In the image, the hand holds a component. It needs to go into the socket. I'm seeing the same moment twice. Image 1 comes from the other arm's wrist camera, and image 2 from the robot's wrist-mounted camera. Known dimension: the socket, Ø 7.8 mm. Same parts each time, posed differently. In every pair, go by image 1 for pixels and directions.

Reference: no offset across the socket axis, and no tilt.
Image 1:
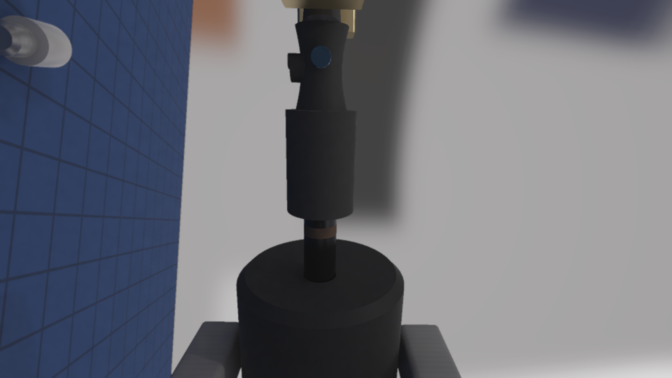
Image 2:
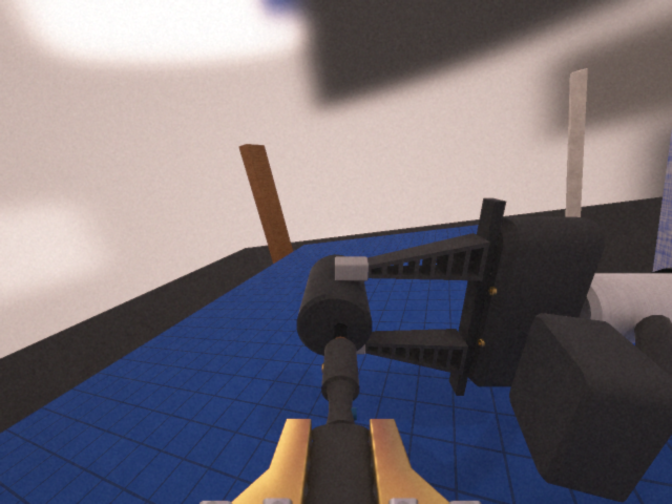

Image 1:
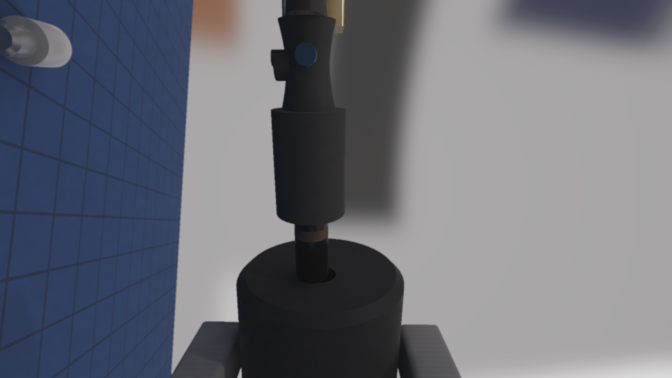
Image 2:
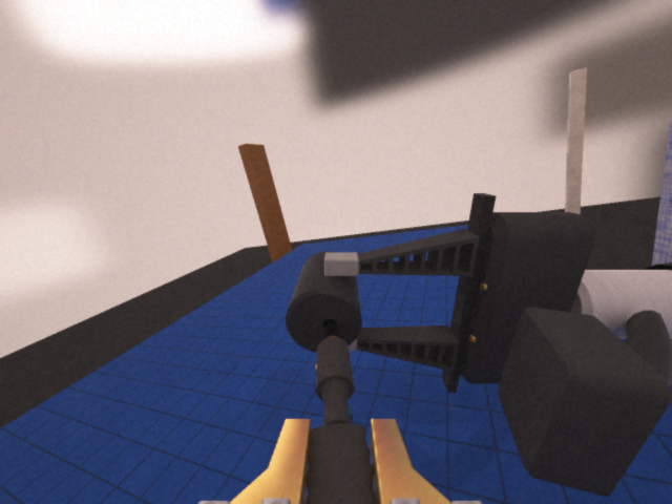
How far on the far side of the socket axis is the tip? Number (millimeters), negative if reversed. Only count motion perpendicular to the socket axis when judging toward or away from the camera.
-1.0
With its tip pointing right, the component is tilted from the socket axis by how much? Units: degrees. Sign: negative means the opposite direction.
+1
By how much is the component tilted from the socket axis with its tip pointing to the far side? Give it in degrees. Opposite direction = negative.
+4
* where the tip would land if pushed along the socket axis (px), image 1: (312, 276)
